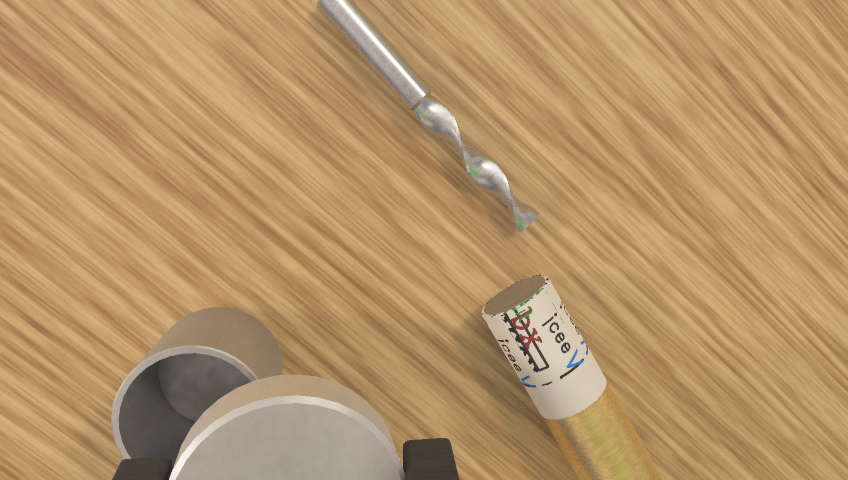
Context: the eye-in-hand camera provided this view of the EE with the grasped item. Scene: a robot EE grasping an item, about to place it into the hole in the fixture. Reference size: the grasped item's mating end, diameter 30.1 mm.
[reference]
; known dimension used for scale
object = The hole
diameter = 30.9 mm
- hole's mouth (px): (192, 420)
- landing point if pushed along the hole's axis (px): (289, 428)
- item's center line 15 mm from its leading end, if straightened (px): (284, 459)
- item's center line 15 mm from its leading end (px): (289, 459)
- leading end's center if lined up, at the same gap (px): (190, 423)
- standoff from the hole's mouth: 1.8 mm
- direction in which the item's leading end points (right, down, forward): [-0.20, -0.13, 0.97]

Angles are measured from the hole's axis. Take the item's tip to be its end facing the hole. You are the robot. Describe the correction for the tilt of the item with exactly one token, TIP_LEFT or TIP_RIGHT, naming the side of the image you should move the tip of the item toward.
TIP_RIGHT

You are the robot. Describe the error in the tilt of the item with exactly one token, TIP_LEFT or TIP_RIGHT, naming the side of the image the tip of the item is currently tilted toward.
TIP_LEFT
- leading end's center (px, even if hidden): (289, 431)

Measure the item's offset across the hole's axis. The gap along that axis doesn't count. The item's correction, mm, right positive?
-21.0 mm

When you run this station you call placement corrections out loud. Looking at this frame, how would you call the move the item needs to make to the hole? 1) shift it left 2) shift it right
1
